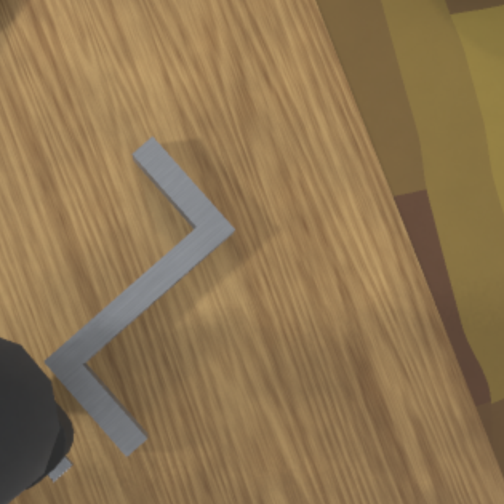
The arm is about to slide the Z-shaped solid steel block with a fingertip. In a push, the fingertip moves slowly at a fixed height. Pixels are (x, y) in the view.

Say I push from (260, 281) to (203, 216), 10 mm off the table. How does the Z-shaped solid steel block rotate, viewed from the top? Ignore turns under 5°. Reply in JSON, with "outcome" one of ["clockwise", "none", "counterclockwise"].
{"outcome": "counterclockwise"}
